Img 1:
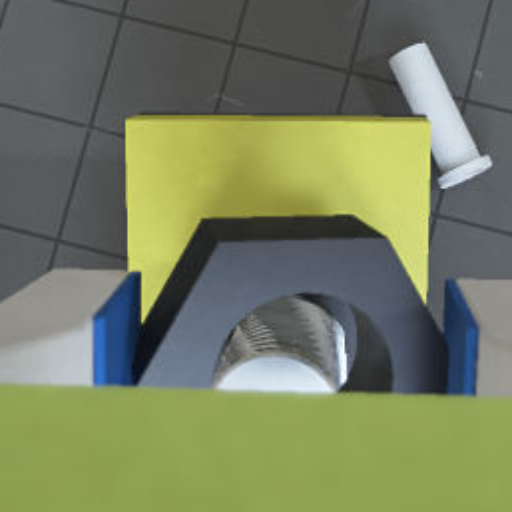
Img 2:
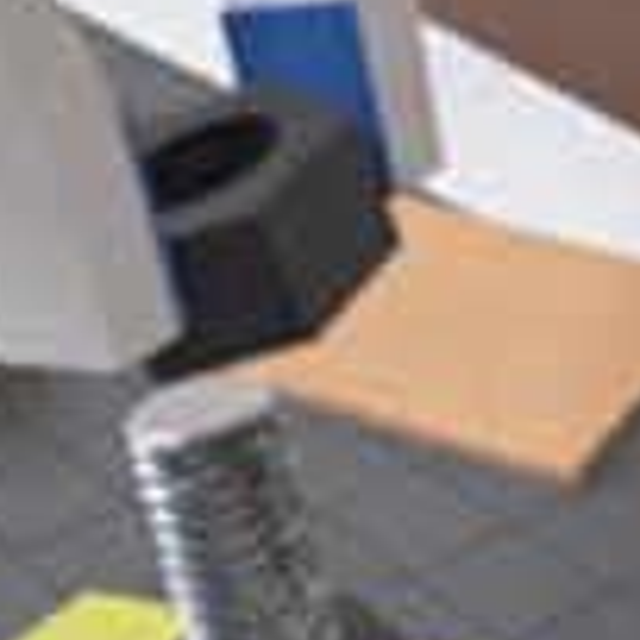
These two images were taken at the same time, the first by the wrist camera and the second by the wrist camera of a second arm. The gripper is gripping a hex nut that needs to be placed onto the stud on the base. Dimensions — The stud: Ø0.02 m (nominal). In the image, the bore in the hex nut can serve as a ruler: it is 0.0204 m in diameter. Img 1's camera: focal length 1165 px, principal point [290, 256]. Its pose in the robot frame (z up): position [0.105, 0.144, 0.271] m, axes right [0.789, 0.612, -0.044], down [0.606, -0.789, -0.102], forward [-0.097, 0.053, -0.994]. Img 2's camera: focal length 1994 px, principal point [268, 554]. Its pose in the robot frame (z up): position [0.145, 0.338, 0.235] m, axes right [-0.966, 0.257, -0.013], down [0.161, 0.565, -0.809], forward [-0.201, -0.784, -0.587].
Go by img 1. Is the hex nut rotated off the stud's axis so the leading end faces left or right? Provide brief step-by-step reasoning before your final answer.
Leading end at [277, 343]
10 mm back along its center line: [292, 365]
If it were straight, that would be at [272, 365]
The difference has a component of 19.6 px right
At about 8.65 px/mm, that's 19.6 / 8.65 = 2.3 mm
Its rear end leans asin(2.3 / 10) = 13° that way, so its leading end points left
So: left
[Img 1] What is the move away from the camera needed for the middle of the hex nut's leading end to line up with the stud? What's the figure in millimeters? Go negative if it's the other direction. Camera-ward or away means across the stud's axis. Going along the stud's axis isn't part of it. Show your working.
Img 1: leading end at [277, 343], stud at [274, 418]
Img 2: leading end at [253, 290], stud at [198, 404]
Let g be the gap along the axis, d the offset away from img 1's camera, and s the offset to the right in img 1
s ≈ -1.7 mm
In img 1 it looks -9.3 mm out along the axis: 0.32 g + 0.95 d + 0.01 s = -9.3
In img 2 it looks 10.9 mm out along the axis: 0.94 g + 0.29 d - 0.18 s = 10.9
Solving: g = 15.9 mm, d = -15.1 mm
So: 15.1
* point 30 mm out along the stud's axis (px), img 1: [258, 502]
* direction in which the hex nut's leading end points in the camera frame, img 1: [-0.18, -0.19, 0.97]
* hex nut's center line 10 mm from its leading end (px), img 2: [219, 217]
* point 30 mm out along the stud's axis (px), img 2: [134, 170]
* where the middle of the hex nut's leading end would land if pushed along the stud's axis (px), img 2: [285, 417]
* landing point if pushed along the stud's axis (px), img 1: [284, 313]
